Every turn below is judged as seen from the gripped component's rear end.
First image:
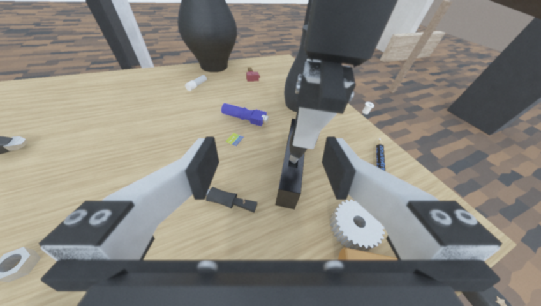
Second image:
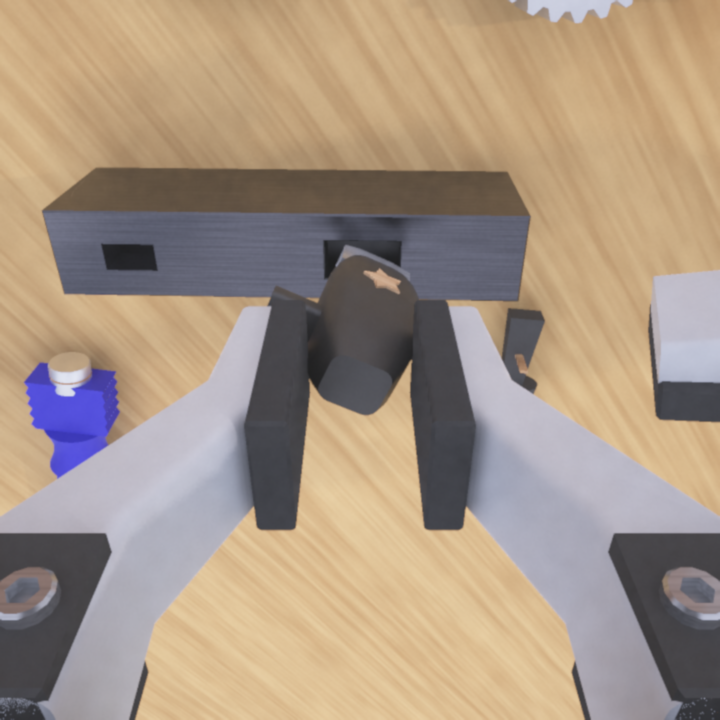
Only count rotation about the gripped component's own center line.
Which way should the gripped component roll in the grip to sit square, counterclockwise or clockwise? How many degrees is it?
counterclockwise, 24°
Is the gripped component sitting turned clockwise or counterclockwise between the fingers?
clockwise
